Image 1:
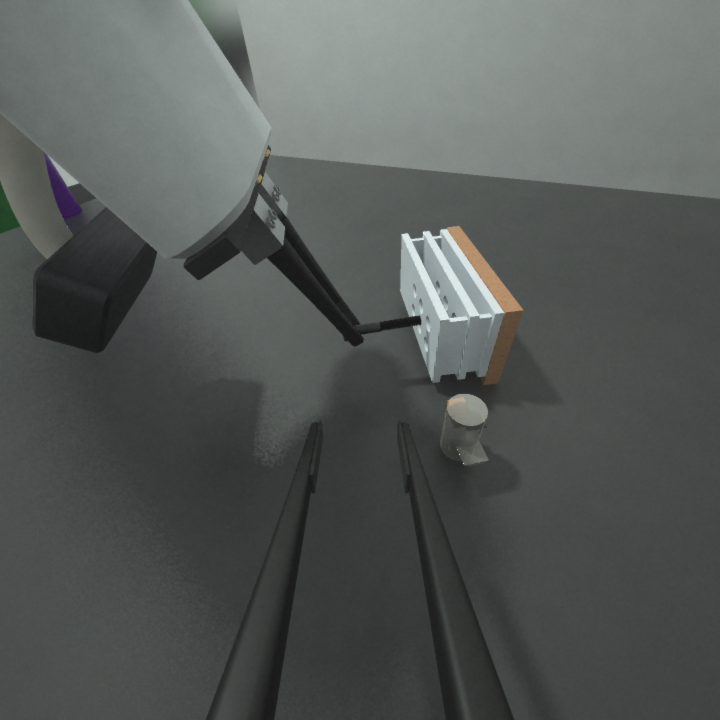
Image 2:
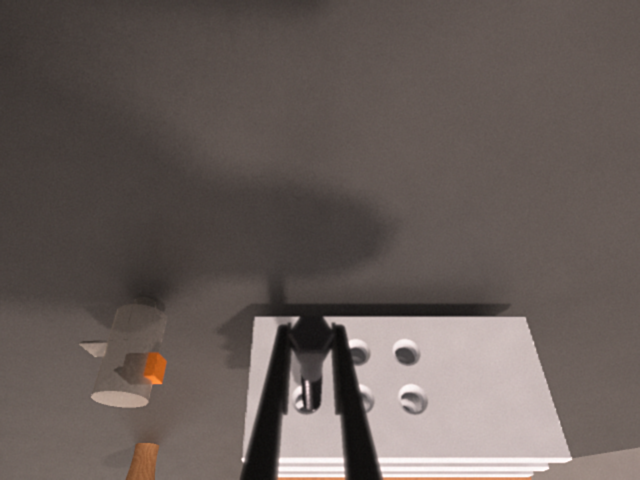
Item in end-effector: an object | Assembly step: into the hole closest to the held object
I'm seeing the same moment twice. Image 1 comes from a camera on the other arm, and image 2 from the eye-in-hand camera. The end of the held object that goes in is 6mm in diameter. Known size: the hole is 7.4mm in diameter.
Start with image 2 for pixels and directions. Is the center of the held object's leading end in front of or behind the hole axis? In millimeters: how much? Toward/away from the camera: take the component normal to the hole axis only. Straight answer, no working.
In front, 2.1 mm
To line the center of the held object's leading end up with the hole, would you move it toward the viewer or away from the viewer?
Away
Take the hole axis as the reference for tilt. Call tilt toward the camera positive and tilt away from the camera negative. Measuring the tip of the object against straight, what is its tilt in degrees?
+3°
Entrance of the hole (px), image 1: [428, 323]
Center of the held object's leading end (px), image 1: [420, 320]
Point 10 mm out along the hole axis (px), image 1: [410, 325]
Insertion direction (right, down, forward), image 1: [0.99, -0.12, 0.03]
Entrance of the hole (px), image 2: [306, 399]
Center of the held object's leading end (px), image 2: [311, 401]
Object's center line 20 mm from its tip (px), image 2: [311, 376]
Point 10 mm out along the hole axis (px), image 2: [306, 389]
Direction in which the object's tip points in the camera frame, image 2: [0.00, 0.63, 0.77]
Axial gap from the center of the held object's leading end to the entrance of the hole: 4.2 mm
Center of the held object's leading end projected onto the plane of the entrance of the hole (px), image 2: [311, 405]
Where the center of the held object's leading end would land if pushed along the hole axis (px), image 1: [427, 319]
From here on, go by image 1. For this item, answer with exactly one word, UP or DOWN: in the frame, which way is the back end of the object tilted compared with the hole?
DOWN
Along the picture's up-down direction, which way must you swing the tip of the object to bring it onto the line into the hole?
Downward
